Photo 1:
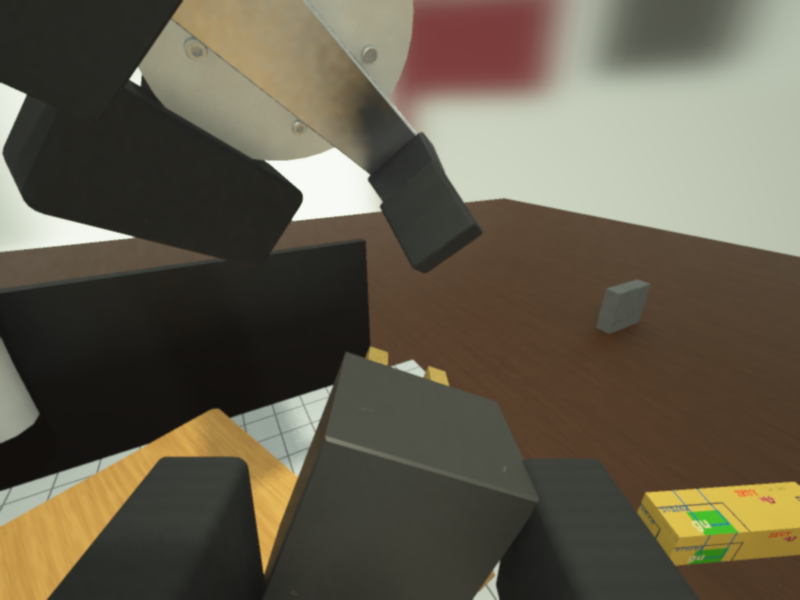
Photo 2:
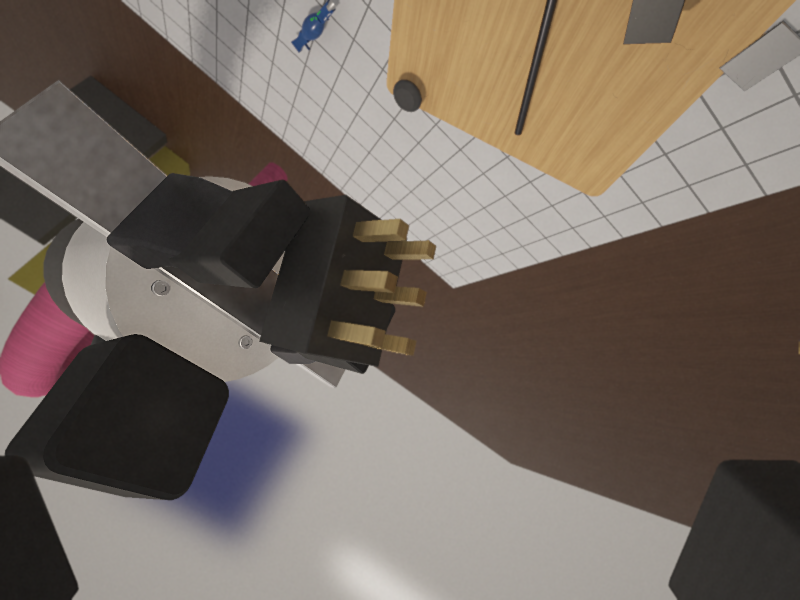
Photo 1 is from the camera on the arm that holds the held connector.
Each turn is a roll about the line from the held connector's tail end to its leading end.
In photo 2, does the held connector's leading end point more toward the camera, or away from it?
toward

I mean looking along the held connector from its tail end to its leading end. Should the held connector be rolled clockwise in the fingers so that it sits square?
no
